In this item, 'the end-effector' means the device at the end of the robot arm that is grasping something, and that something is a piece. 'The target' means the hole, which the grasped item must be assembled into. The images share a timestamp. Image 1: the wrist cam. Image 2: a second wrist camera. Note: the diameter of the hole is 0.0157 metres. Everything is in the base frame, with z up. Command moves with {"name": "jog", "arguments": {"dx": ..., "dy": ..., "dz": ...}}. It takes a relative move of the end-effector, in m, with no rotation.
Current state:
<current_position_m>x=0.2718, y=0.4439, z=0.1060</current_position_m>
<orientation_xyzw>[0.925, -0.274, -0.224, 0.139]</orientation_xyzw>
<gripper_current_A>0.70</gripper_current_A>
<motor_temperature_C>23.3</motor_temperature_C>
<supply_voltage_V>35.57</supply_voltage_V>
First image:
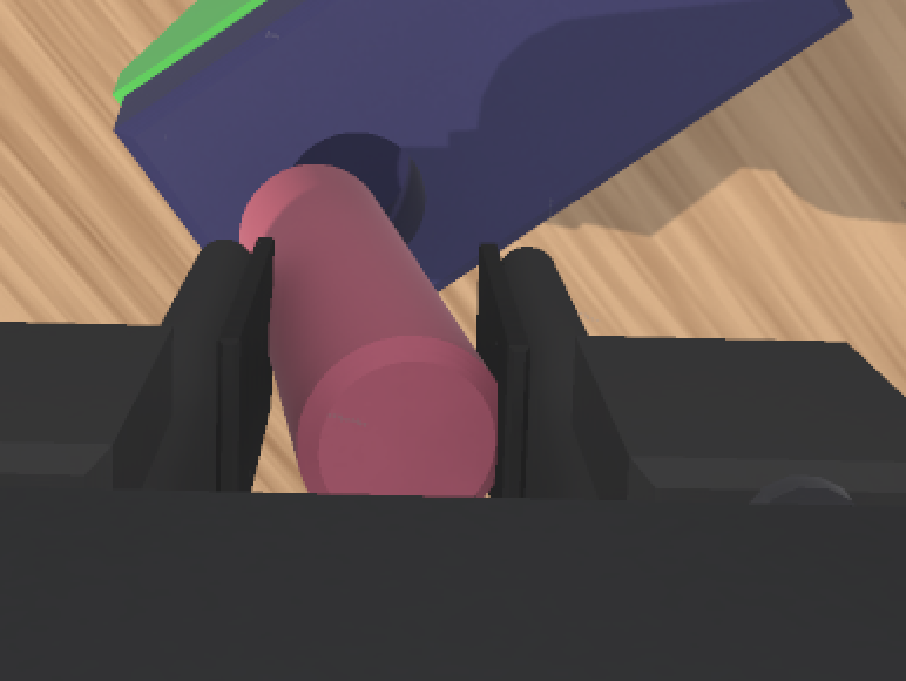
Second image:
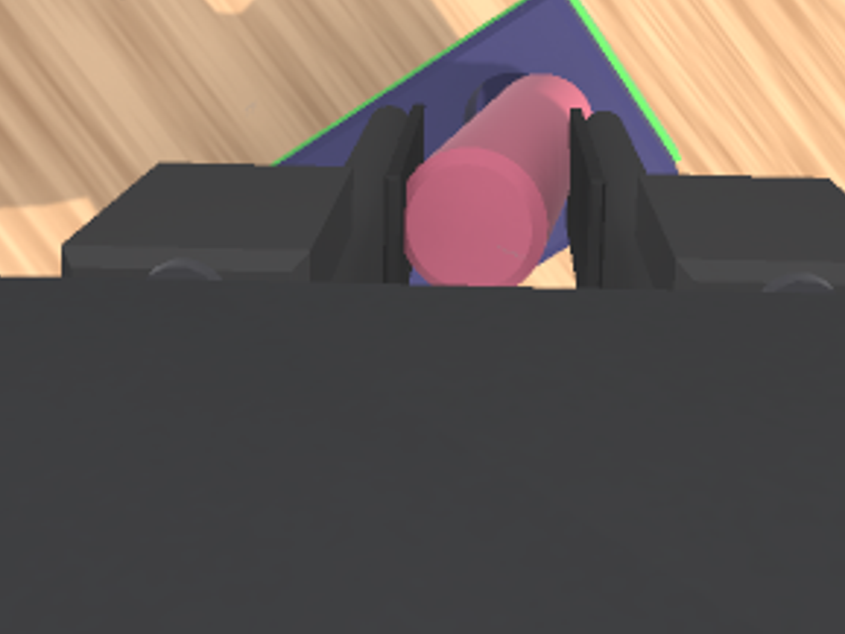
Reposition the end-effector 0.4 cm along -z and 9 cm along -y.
{"name": "jog", "arguments": {"dx": 0.0000, "dy": -0.0900, "dz": -0.0040}}
